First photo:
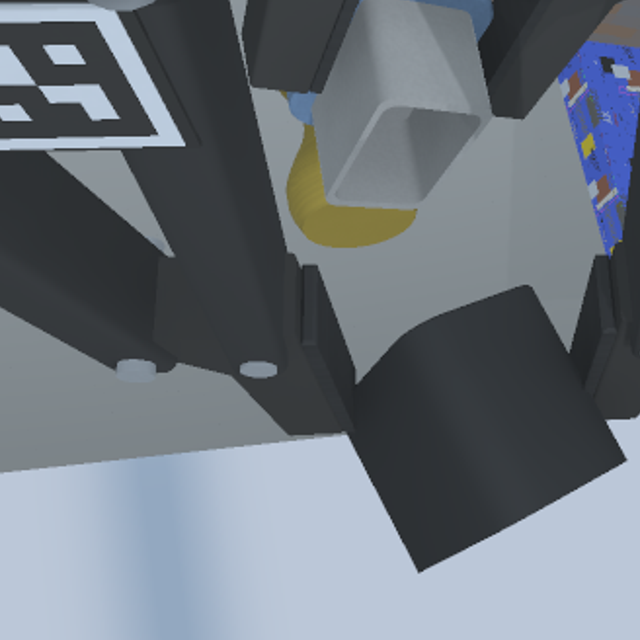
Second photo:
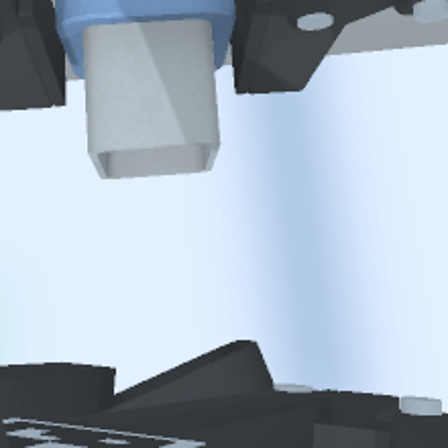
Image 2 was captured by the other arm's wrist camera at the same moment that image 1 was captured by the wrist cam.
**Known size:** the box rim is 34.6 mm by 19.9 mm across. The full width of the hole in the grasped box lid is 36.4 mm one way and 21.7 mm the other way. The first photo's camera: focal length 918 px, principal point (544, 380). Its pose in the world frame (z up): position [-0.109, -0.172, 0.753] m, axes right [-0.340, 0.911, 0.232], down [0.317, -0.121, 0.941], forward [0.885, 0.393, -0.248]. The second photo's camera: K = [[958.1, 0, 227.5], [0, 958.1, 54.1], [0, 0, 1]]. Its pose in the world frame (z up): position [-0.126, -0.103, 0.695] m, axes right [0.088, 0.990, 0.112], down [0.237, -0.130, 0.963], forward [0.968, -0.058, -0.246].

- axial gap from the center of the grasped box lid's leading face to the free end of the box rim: 33 mm
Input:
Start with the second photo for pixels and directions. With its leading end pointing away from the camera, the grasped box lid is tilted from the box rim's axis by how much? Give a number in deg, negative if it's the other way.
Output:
1.5
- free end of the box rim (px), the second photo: (155, 162)
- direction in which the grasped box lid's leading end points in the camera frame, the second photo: [-0.39, -0.89, 0.23]
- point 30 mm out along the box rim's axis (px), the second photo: (167, 352)
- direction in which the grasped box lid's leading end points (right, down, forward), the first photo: [-0.48, -0.87, 0.10]
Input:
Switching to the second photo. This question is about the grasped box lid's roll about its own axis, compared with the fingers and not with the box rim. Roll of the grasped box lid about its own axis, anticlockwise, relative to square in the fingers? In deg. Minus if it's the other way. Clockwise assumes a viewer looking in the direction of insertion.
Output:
-28.2
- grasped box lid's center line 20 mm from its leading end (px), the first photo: (483, 454)
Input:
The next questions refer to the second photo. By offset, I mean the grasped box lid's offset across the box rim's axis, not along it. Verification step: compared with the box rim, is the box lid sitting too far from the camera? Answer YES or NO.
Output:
YES
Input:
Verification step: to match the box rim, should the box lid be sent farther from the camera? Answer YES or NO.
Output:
NO
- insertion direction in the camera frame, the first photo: [-0.20, -0.94, 0.26]
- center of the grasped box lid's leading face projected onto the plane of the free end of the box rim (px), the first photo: (396, 176)
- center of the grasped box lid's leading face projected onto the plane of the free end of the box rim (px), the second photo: (158, 167)
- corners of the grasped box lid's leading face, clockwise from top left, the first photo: (409, 324), (544, 276), (442, 370), (325, 417)
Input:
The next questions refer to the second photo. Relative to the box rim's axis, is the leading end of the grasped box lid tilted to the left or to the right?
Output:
left
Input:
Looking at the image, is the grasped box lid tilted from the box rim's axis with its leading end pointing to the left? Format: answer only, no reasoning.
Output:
yes
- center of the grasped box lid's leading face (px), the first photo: (428, 351)
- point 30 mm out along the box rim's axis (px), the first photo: (435, 319)
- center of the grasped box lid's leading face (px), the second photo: (172, 373)
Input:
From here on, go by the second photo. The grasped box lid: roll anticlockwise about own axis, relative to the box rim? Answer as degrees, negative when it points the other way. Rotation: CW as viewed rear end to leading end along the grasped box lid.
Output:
-1.3
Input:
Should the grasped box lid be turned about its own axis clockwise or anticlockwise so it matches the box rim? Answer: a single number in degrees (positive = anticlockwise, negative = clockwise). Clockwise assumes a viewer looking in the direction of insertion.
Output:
1.3
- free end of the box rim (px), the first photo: (405, 159)
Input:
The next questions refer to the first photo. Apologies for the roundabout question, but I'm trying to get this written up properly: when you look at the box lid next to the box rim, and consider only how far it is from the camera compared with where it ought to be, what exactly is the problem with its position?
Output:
It's too far from the camera
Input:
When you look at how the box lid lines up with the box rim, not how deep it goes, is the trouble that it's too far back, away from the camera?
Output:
Yes
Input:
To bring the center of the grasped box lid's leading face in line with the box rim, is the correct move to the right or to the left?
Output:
right
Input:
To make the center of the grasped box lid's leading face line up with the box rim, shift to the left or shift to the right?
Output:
right
